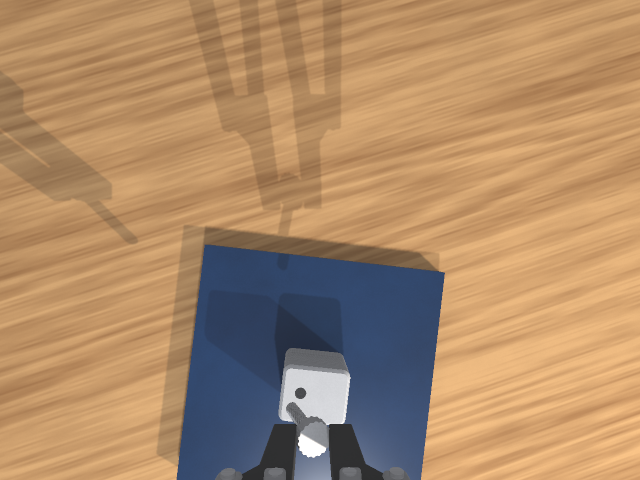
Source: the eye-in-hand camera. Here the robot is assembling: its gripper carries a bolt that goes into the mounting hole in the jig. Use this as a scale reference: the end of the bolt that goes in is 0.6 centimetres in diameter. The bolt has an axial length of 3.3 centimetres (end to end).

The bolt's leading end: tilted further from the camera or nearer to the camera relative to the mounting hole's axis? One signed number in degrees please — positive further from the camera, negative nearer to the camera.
1

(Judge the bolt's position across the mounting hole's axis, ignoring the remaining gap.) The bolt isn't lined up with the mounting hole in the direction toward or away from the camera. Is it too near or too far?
Too near
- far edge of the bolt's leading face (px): (291, 414)
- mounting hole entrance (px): (300, 393)

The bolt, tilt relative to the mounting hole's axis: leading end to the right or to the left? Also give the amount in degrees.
18° left

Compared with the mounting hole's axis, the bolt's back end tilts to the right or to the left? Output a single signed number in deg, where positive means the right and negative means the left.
18
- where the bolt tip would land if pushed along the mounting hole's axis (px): (292, 388)
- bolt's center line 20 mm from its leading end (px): (304, 426)
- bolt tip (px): (291, 408)
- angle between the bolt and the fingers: 20°
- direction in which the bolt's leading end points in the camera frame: [-0.35, 0.00, 0.93]
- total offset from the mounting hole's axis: 0.51 cm
